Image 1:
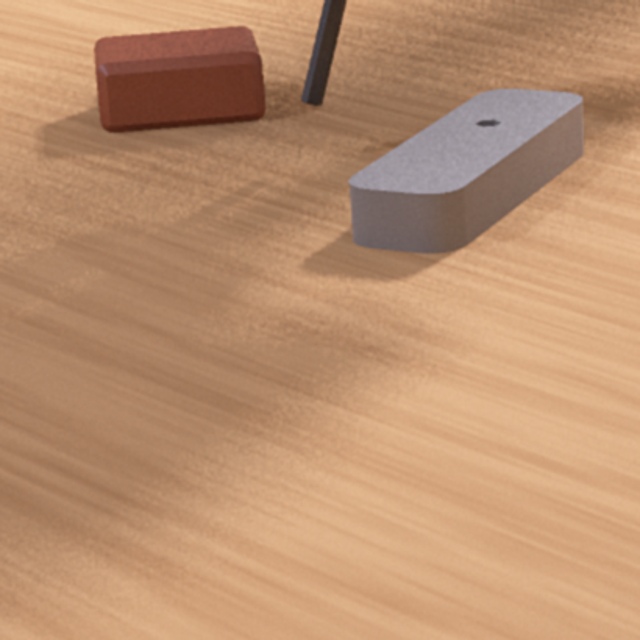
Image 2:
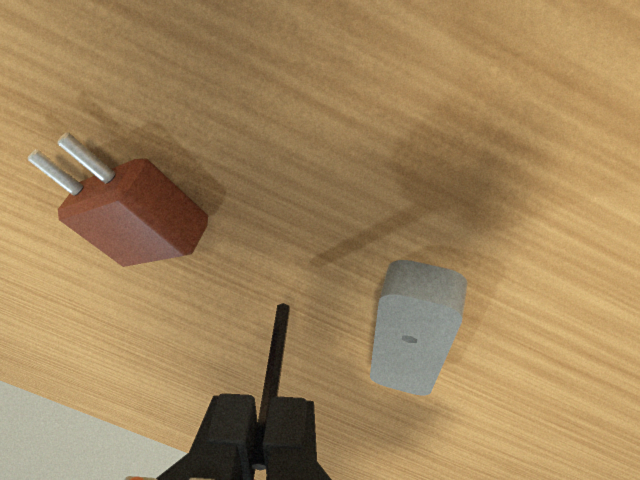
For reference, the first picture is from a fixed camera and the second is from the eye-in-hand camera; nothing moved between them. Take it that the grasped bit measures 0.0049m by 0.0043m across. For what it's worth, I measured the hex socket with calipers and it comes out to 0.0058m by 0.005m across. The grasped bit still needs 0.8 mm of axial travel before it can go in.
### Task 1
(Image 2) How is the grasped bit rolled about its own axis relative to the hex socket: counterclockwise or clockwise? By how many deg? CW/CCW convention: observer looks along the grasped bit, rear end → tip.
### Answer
Unclear from this view: probably between 19° clockwise and 10° counterclockwise. A closer look or another angle would help.

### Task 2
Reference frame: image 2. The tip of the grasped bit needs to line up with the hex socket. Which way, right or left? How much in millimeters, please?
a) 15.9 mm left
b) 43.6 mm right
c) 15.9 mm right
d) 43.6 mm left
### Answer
b

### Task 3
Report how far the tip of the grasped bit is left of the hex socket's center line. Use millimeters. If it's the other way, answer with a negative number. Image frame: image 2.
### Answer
43.6

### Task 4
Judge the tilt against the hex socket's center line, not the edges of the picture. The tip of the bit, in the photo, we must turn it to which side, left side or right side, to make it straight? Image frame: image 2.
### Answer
right

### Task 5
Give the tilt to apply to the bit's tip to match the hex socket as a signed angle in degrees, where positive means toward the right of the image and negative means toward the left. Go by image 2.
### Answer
+11°

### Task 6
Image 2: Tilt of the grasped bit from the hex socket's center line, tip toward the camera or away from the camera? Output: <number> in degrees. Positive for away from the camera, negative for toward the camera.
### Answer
13

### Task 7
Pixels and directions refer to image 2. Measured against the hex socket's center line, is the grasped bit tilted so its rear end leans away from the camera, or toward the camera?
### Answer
Toward

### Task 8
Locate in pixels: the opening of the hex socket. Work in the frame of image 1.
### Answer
(488, 123)

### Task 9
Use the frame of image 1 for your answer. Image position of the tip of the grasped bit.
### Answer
(311, 103)

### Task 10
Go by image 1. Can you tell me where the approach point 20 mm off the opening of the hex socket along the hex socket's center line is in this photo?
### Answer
(484, 31)

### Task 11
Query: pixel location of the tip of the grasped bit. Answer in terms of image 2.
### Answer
(283, 307)

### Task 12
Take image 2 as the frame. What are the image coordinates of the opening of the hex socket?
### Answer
(409, 339)

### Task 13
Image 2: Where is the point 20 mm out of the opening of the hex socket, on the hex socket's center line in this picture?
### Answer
(397, 397)

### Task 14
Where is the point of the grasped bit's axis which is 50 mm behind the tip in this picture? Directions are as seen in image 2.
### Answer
(261, 451)

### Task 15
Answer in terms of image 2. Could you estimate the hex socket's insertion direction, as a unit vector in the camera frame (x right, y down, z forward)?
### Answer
[0.29, -0.79, 0.55]

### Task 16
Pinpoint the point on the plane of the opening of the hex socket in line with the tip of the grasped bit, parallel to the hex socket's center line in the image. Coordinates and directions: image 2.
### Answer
(284, 305)

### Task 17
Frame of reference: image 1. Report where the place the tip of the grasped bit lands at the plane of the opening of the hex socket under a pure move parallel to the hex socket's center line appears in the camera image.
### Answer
(311, 107)

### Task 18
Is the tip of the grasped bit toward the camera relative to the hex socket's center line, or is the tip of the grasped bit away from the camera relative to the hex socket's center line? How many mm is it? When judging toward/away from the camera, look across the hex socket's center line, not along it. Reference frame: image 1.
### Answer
Away, 21.0 mm

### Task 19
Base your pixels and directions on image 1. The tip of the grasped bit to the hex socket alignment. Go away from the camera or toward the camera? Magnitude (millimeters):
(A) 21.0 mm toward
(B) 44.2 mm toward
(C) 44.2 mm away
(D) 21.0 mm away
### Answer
A
